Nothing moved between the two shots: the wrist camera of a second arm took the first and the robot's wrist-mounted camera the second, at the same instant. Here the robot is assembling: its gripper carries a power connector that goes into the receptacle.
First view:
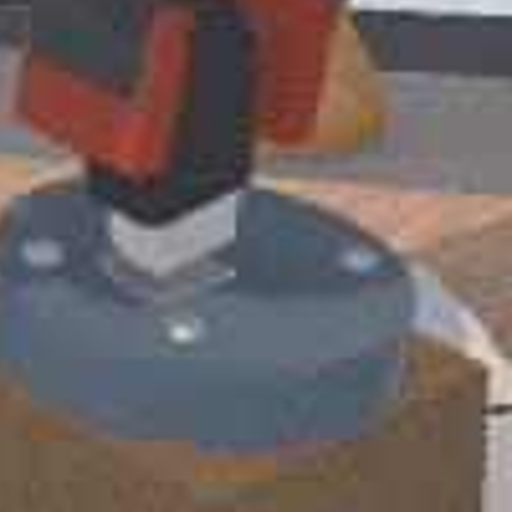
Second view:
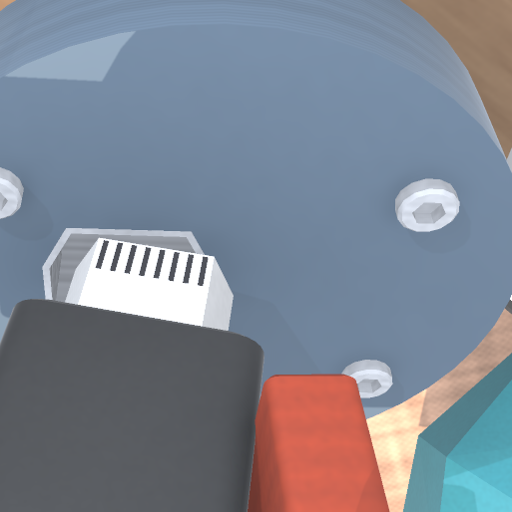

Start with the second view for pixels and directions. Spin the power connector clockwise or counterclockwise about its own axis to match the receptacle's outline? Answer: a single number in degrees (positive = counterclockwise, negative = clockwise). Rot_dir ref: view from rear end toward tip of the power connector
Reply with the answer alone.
1
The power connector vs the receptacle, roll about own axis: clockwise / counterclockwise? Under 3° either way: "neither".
neither
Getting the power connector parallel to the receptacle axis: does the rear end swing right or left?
Right
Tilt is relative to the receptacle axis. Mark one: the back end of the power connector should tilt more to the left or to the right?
right
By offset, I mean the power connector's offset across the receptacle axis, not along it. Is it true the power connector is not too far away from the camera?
Yes
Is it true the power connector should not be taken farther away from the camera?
No
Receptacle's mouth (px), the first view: (163, 269)
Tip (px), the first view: (167, 241)
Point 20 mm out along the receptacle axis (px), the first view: (182, 141)
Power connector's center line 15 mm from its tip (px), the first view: (170, 151)
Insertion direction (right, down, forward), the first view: [-0.09, 0.92, 0.39]
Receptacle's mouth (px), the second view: (128, 278)
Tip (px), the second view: (153, 288)
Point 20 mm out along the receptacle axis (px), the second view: (119, 454)
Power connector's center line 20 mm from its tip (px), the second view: (109, 471)
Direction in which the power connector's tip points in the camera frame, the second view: [0.20, -0.69, 0.70]
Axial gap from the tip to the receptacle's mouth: 0.003 m
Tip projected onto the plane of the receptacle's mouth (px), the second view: (154, 266)
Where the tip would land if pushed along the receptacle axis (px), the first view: (164, 259)
